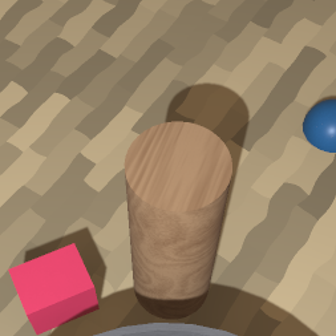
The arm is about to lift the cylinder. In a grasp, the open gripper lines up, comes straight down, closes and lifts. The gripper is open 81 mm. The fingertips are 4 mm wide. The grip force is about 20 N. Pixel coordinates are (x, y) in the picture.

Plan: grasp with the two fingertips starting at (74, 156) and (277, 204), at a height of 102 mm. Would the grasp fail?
No
